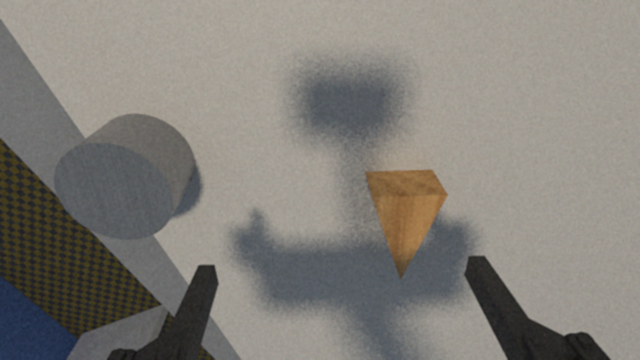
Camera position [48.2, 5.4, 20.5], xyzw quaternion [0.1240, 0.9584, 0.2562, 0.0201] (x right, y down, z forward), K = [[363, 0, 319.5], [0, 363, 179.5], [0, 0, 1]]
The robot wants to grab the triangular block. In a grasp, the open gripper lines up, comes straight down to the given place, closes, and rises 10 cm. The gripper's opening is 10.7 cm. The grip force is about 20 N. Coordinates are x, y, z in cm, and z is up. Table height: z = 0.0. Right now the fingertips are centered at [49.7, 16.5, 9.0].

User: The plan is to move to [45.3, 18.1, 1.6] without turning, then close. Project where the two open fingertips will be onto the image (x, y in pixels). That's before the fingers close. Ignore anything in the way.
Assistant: [321, 192] and [494, 187]

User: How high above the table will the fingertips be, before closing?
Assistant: 1.6 cm

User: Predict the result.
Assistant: It's held firmly, and lifts cleanly.

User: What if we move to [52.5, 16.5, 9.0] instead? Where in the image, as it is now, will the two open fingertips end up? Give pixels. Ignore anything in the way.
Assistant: [156, 287] and [402, 278]

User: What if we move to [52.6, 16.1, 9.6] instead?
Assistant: [144, 293] and [400, 284]

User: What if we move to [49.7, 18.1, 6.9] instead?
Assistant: [239, 267] and [452, 260]

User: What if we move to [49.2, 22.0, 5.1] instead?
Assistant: [276, 291] and [456, 285]
